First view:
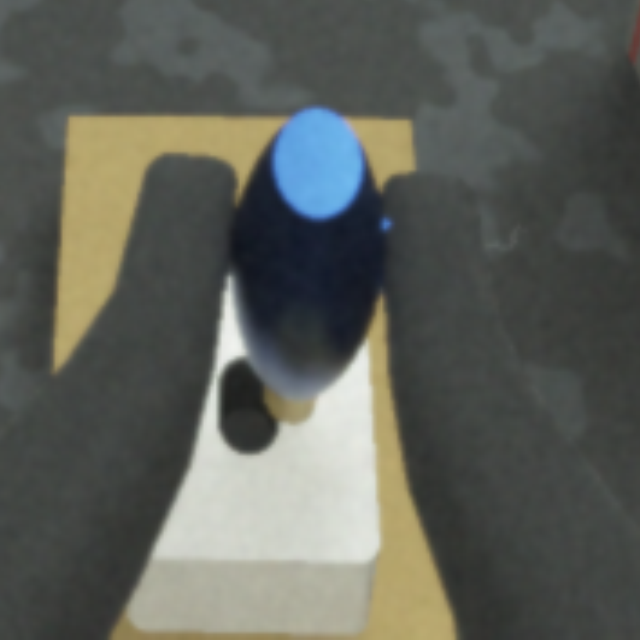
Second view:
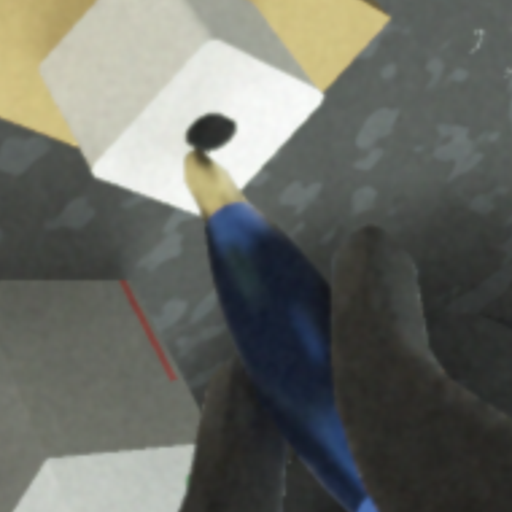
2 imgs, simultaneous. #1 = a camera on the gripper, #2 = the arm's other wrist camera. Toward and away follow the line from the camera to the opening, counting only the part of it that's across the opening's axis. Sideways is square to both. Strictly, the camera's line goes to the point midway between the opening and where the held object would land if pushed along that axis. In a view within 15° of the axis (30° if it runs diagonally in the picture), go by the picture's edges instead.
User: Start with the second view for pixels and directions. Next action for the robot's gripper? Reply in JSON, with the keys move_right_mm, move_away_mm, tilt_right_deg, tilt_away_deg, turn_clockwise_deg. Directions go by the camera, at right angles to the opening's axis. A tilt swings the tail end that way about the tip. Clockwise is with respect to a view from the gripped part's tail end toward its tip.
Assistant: {"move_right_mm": 2.2, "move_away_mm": -1.5, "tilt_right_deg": 2, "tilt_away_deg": 3, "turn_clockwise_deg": -4}
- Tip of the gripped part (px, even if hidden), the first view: (290, 392)
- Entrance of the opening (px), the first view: (248, 404)
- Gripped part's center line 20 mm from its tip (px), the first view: (306, 256)
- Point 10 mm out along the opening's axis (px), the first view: (249, 328)
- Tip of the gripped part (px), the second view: (196, 158)
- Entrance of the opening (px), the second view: (211, 132)
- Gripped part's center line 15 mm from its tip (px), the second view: (277, 304)
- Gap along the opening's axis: 0 mm
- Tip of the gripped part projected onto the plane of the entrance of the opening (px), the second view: (195, 156)
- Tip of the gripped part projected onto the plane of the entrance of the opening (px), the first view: (290, 394)

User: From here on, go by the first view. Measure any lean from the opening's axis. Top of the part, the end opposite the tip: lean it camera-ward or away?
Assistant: Away

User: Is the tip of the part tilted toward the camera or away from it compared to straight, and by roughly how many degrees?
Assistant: Away from the camera, 3.6°
